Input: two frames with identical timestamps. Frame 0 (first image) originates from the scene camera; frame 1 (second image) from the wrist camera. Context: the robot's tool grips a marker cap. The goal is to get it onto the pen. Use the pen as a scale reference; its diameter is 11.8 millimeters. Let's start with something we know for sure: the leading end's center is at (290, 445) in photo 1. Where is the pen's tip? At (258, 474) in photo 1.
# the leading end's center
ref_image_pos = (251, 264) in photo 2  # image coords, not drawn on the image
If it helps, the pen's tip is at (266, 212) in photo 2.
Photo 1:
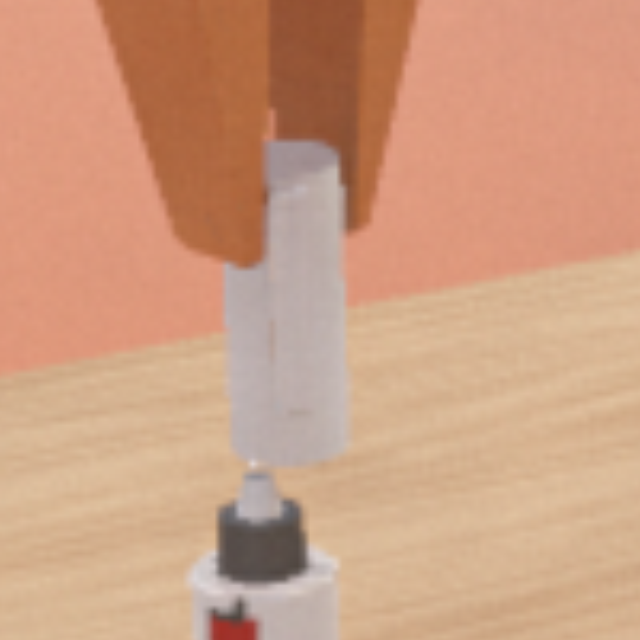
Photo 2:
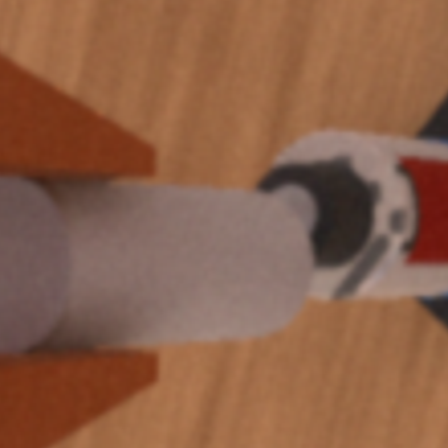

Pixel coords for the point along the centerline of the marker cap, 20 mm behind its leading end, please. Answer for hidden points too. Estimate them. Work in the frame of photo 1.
(284, 294)

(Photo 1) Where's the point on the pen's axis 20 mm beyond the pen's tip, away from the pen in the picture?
(250, 322)

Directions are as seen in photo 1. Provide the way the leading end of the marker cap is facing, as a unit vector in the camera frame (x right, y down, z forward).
[0.03, 0.92, 0.40]

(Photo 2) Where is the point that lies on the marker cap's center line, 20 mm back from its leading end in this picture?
(131, 264)

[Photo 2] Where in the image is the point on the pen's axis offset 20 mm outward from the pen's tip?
(152, 208)

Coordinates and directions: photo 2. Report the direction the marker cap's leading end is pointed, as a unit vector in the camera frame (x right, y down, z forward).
[0.64, 0.03, 0.76]

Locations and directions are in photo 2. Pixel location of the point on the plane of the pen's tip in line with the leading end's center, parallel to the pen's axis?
(264, 263)

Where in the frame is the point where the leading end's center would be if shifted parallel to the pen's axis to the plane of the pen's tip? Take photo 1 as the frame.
(291, 463)

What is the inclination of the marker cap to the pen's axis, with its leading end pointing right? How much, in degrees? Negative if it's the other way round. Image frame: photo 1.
0

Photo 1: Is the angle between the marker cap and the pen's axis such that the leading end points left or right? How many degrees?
0°

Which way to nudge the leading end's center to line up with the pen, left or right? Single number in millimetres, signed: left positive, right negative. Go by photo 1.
4.2

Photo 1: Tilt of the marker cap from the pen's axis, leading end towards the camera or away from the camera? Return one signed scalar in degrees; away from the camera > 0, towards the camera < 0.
1

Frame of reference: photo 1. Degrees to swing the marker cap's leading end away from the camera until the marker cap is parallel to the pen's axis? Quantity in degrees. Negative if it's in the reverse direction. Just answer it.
-1

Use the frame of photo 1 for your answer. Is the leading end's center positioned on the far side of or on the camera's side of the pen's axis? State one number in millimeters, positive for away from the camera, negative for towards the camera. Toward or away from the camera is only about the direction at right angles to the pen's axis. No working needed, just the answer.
3.1

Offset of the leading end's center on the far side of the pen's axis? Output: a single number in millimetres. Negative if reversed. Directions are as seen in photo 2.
0.2
